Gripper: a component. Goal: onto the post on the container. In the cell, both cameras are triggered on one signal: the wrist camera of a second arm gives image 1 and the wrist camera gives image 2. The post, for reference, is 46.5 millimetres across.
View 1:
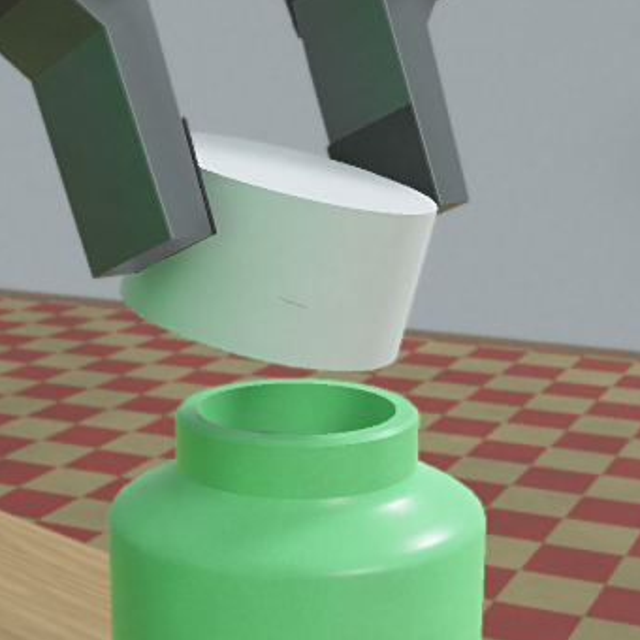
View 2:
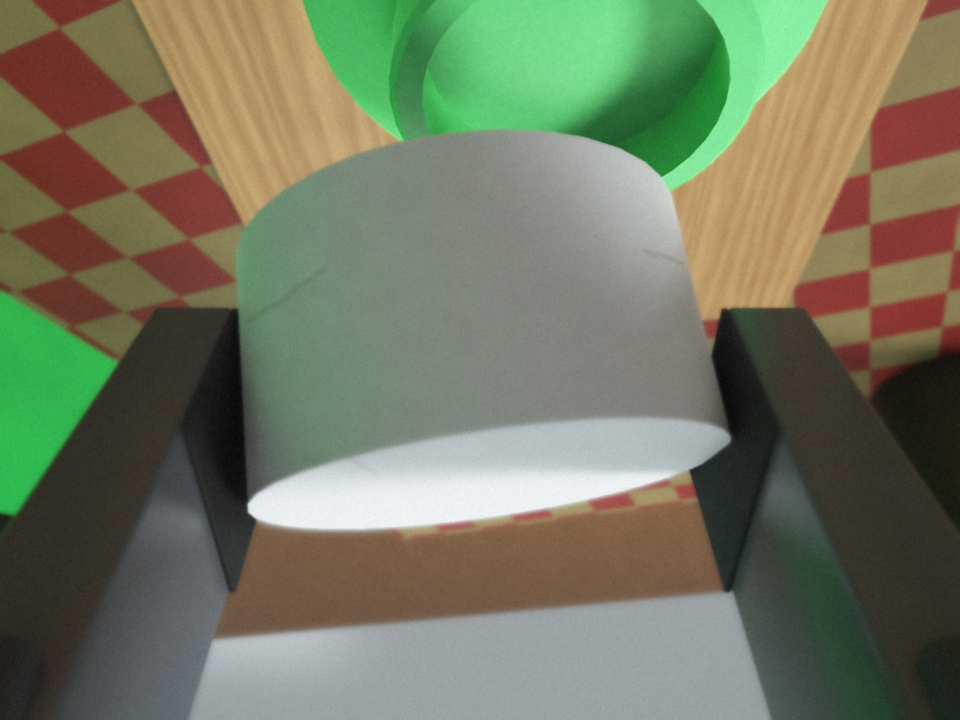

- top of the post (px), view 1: (296, 407)
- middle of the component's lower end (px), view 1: (258, 320)
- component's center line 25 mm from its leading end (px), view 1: (291, 186)
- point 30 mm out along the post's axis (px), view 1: (297, 252)
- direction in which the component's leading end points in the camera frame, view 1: [-0.23, 0.93, 0.29]
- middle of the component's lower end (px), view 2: (458, 255)
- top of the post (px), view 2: (573, 104)
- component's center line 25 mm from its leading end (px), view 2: (488, 460)
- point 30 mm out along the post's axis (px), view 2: (589, 302)
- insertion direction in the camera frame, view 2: [0.00, -0.87, 0.50]
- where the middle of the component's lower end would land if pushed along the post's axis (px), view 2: (460, 134)
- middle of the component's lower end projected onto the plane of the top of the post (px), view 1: (258, 426)
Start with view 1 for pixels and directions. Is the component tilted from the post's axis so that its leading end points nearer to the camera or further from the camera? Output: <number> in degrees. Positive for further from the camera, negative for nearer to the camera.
3
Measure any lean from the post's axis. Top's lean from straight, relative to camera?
3° toward the camera.
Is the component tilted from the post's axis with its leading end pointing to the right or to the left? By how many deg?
left, 13°
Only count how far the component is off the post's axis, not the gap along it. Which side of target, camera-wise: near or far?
Near.
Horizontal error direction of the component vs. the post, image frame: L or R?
L
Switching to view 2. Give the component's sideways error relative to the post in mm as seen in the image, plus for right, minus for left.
-15 mm
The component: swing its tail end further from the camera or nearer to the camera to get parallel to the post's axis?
nearer
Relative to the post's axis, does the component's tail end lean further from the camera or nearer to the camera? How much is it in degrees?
further, 12°
